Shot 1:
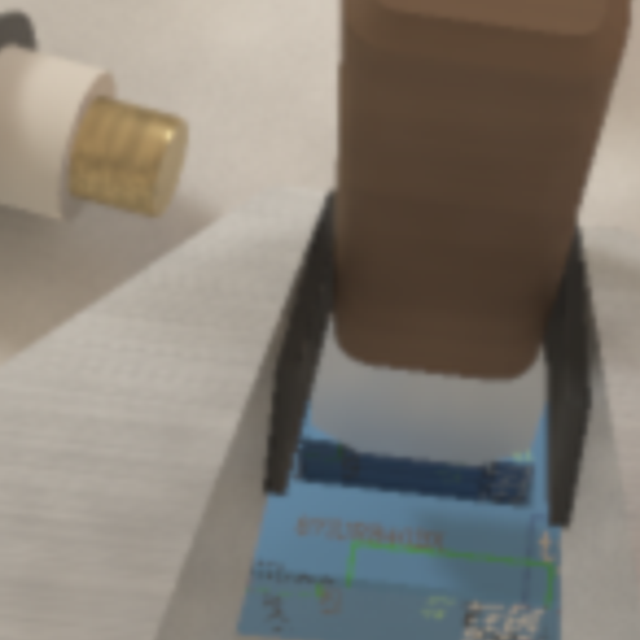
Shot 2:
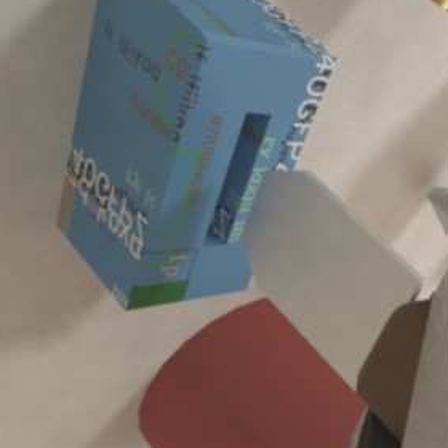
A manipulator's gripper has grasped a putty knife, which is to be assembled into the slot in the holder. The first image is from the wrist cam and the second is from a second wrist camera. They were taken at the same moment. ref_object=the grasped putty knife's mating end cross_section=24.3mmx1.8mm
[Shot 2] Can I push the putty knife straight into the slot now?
Yes. It's lined up and straight, so push it straight in.
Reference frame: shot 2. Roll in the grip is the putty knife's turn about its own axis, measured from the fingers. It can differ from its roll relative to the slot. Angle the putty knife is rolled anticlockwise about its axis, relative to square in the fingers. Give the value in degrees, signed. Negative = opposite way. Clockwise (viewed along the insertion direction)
0.0
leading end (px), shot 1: (419, 455)
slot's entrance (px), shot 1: (416, 472)
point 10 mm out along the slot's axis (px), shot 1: (420, 443)
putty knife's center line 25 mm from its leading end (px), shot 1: (431, 373)
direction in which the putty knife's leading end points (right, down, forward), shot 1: [-0.15, 0.46, 0.88]
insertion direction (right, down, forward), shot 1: [-0.15, 0.46, 0.88]
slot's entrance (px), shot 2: (235, 183)
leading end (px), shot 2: (254, 203)
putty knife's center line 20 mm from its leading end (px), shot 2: (324, 273)
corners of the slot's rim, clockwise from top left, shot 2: (246, 112), (271, 114), (226, 244), (201, 247)
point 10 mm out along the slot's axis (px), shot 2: (267, 216)
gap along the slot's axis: 6.0 mm
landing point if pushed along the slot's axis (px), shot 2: (235, 183)
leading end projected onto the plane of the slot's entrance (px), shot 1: (416, 472)
